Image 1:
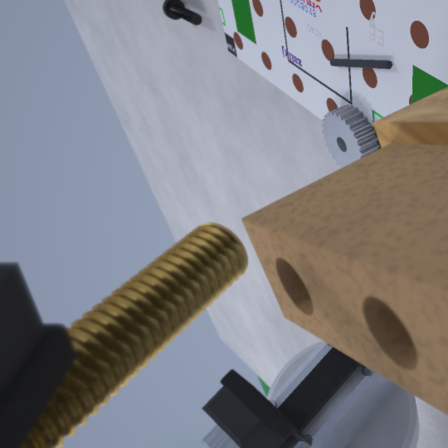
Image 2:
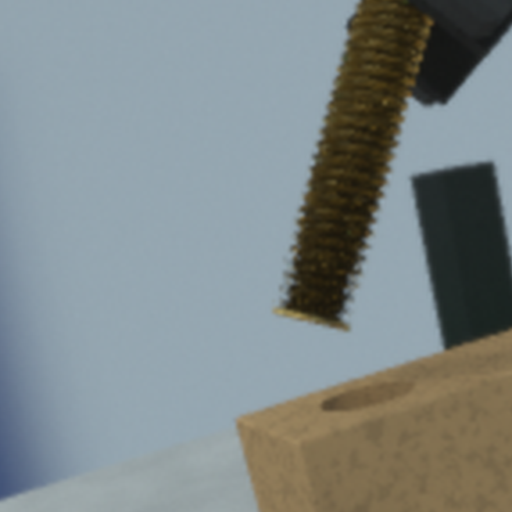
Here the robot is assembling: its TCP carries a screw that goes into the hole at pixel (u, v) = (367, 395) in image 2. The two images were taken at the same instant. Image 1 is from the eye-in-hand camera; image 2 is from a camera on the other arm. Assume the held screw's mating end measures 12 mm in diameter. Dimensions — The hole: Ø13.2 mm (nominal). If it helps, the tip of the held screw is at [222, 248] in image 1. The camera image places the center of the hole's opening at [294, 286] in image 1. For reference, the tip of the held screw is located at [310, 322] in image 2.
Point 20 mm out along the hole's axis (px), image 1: [201, 341]
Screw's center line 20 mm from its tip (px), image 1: [143, 316]
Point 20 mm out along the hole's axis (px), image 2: [335, 247]
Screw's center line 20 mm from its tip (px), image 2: [345, 186]
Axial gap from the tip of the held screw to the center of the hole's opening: 9.5 mm
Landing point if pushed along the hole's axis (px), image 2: [325, 386]
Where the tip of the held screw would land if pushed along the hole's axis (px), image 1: [267, 225]
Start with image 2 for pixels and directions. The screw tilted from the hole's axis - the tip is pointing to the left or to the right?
Left
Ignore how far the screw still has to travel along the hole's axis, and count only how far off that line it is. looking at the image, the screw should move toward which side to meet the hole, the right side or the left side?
the right side
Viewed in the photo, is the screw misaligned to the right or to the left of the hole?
Left
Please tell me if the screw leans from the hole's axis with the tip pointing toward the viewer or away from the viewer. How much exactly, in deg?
8.5° toward
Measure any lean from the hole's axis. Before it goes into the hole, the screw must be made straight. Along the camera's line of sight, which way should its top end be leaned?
Toward the camera
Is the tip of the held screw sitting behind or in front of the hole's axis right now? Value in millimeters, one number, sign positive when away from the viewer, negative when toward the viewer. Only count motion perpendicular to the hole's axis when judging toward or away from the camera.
12.6
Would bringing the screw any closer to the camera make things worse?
No
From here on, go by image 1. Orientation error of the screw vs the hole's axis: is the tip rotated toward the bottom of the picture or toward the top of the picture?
Up
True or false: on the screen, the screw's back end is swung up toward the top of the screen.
False
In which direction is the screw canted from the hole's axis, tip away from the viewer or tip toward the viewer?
Away
